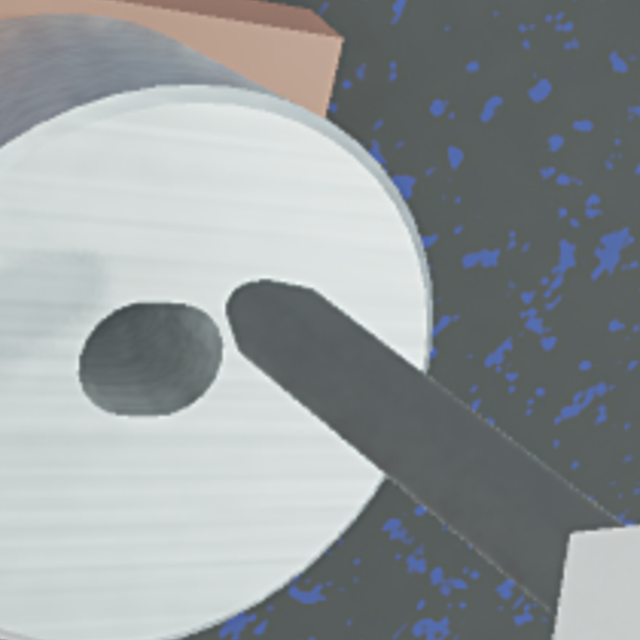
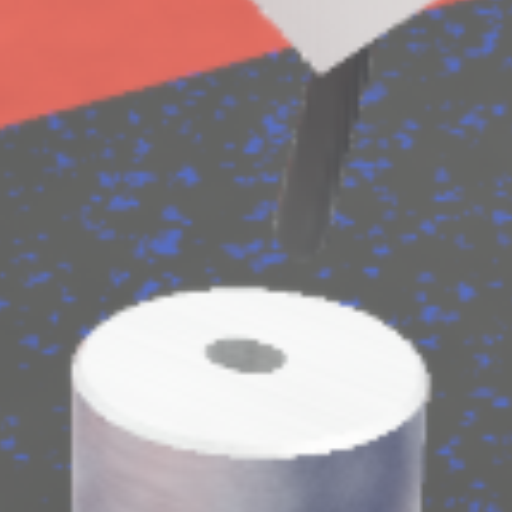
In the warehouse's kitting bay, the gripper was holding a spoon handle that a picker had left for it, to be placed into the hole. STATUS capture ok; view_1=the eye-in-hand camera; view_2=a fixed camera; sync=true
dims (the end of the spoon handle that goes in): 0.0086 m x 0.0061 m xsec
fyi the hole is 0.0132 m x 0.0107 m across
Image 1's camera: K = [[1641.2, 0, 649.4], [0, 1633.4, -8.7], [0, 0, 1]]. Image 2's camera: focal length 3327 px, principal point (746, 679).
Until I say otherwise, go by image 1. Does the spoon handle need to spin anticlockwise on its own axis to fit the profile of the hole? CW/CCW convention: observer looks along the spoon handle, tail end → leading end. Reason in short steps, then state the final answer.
Across its leading end, its midline runs from (246, 319) to (255, 280)
Matched to the hole, that would run from (244, 319) to (257, 280)
So it's rolled about 6° anticlockwise
Final answer: No

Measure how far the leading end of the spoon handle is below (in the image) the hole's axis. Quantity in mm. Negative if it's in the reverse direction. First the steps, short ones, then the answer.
Leading end at (250, 299), hole at (152, 359)
Gap along the axis ≈ 14.4 mm
Pushed straight in, it lands at (192, 251)
Its miss has a component of 98.4 px toward the top of the picture
Scale that way ≈ 10.44 px/mm
Offset = 98.4 / 10.44 = 9.4 mm
Final answer: -9.4

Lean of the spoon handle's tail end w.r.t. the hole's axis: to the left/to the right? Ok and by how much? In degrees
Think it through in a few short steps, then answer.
Leading end at (250, 299)
30 mm back along its center line: (493, 492)
If it were straight, that would be at (411, 432)
The difference has a component of 96.0 px to the right
At about 13.15 px/mm, that's 96.0 / 13.15 = 7.3 mm
Its tail end leans asin(7.3 / 30) = 14° that way, so its leading end points to the left
Final answer: Right, 14 degrees

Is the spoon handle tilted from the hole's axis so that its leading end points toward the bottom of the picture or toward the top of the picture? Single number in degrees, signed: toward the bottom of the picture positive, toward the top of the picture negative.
-14

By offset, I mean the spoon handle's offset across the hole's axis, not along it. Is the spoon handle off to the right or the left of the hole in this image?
The right
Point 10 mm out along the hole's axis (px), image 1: (189, 398)
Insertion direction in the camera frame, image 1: [-0.56, -0.15, 0.81]
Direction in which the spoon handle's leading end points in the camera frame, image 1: [-0.73, -0.36, 0.58]
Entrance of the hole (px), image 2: (245, 355)
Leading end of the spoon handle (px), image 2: (295, 251)
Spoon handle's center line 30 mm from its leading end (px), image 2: (331, 105)
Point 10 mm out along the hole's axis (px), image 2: (246, 296)
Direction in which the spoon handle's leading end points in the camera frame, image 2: [-0.28, 0.62, 0.74]
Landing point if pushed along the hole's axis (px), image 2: (292, 335)

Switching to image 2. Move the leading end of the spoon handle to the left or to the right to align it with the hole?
Left

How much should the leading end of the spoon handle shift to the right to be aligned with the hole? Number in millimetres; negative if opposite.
-7.1

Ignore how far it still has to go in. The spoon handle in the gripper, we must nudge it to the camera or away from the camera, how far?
To the camera, 7.5 mm.
